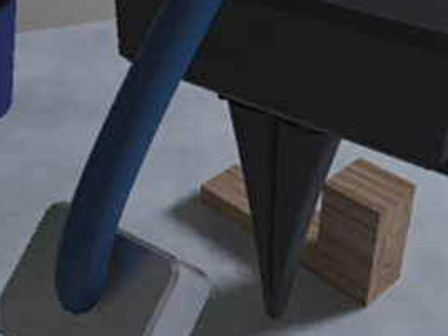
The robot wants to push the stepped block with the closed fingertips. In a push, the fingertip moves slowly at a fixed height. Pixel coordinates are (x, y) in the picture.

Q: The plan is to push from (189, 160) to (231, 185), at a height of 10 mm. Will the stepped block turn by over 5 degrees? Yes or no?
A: No
